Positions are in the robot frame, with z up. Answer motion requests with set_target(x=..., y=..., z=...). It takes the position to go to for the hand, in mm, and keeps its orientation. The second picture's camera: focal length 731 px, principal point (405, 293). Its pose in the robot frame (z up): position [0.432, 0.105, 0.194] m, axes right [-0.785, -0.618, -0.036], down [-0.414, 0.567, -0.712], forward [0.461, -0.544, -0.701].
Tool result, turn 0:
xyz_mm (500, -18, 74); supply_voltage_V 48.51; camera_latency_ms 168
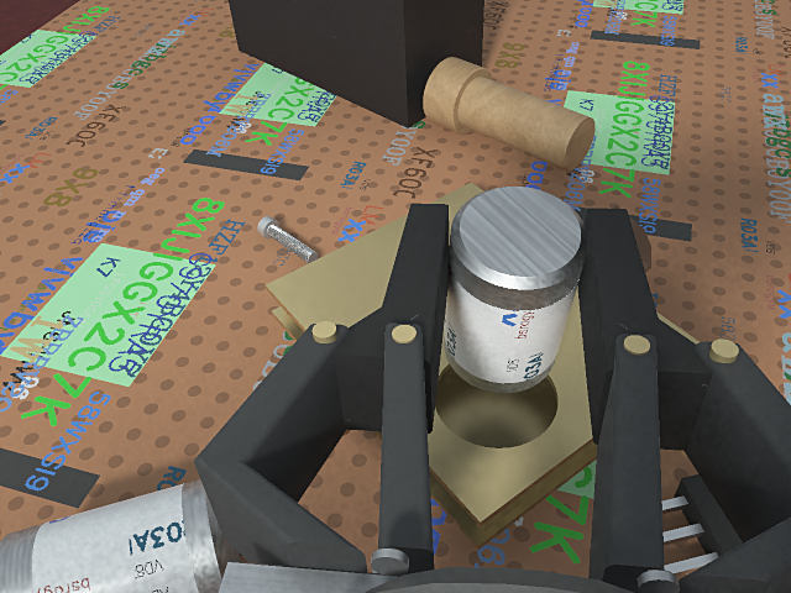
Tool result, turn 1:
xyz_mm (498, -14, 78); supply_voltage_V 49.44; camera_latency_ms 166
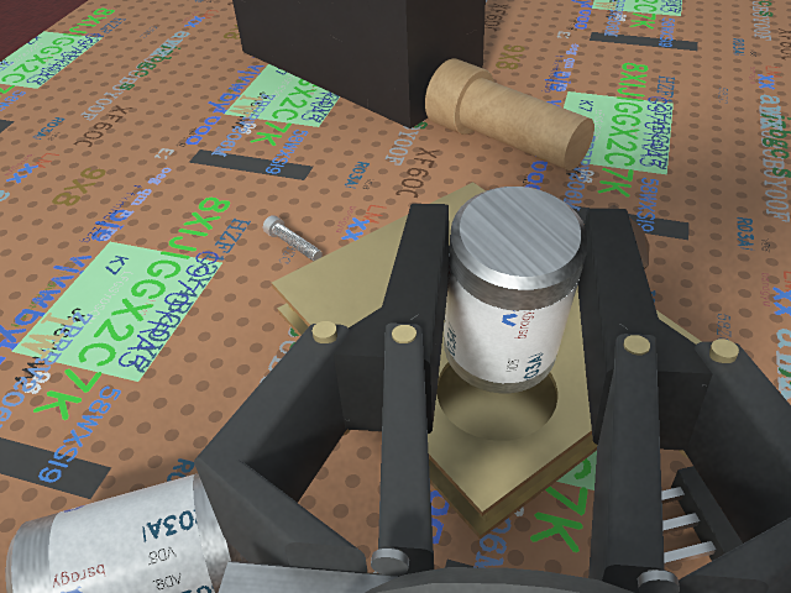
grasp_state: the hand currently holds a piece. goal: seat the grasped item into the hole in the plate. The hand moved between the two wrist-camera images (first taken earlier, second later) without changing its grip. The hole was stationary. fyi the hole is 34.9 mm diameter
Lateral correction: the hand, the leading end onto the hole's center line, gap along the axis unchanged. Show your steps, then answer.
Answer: Now at (498, -14, 78)
Move by (-2, 4, 0)
x: 498 - 2 = 496
y: -14 + 4 = -10
z: 78 + 0 = 78
=> set_target(x=496, y=-10, z=78)
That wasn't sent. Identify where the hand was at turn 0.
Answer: (500, -18, 74)
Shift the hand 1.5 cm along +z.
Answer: set_target(x=498, y=-14, z=93)
